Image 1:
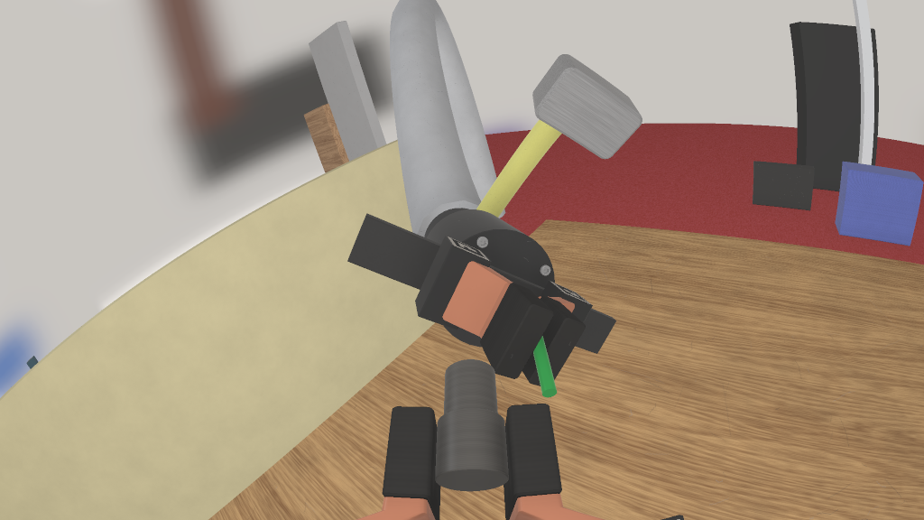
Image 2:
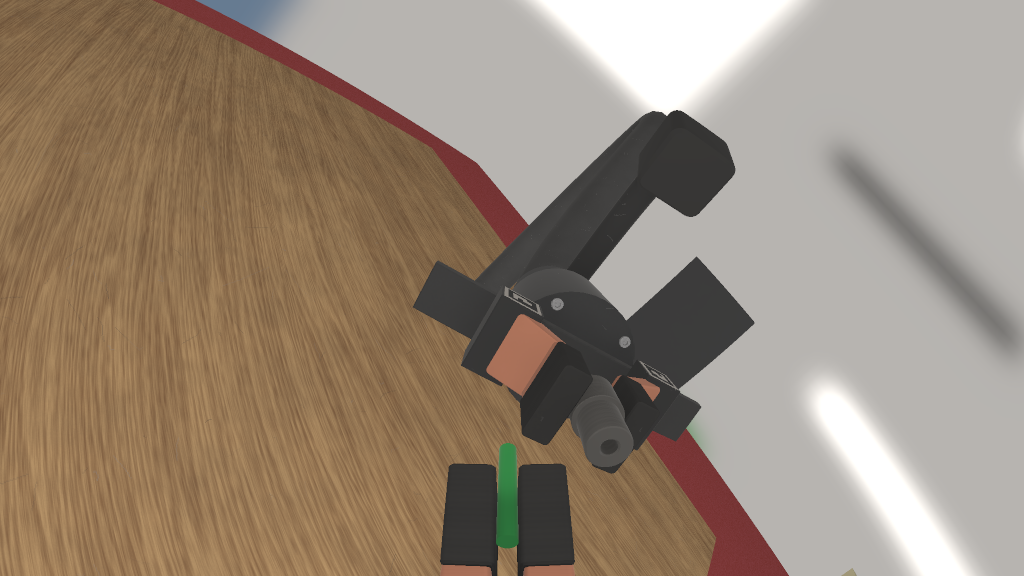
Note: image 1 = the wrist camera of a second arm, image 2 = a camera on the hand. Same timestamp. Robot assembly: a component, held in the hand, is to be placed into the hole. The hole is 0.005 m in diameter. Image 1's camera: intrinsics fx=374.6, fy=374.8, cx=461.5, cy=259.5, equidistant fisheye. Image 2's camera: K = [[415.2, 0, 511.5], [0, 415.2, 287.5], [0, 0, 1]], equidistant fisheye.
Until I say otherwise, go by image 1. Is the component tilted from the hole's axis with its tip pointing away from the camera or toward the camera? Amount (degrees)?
Toward, 3 degrees
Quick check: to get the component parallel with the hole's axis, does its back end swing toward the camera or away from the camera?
Toward
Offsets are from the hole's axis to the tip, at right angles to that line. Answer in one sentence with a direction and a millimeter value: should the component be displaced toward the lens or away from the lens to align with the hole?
It should be displaced 15.8 mm toward the lens.
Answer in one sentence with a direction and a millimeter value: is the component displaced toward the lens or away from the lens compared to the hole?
It is displaced 15.8 mm away from the lens.
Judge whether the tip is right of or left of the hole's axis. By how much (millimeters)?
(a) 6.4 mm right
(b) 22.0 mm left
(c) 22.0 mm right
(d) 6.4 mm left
c
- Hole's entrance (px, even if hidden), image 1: (470,373)
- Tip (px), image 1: (549,393)
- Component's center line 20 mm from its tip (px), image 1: (538,345)
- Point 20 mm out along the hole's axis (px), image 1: (468,320)
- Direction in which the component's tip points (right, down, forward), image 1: [0.03, 0.56, -0.83]
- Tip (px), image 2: (507,449)
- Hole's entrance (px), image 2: (609,447)
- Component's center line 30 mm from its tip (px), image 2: (507,537)
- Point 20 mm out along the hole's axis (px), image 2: (627,495)
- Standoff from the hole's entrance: 0.3 mm
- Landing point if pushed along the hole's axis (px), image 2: (507,449)
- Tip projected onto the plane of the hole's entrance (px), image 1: (549,394)
